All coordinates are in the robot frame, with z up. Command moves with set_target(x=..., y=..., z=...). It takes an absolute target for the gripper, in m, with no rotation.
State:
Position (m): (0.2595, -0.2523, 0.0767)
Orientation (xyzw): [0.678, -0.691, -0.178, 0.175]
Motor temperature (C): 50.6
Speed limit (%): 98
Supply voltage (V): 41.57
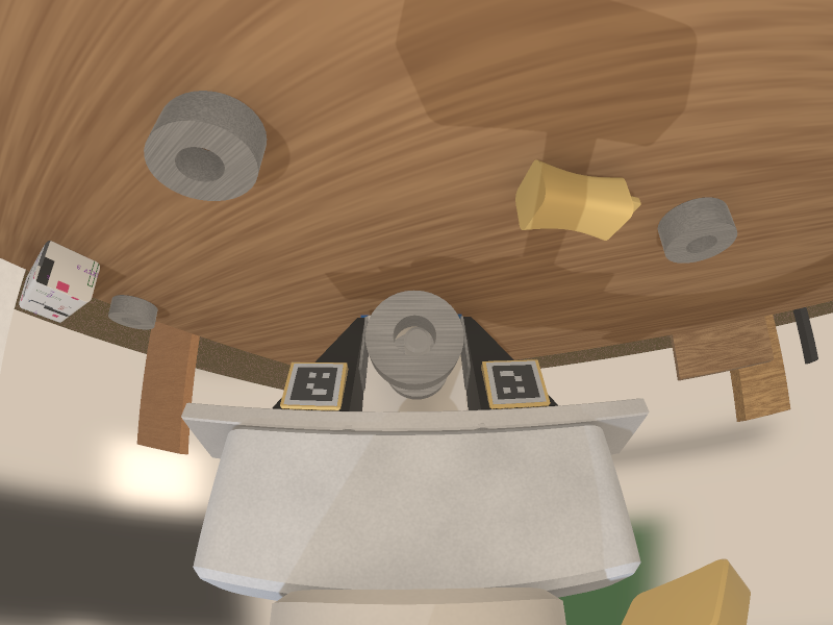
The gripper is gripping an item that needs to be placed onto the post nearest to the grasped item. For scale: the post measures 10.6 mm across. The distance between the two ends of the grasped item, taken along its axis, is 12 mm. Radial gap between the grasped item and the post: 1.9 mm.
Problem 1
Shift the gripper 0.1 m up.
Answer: set_target(x=0.2595, y=-0.2523, z=0.1767)
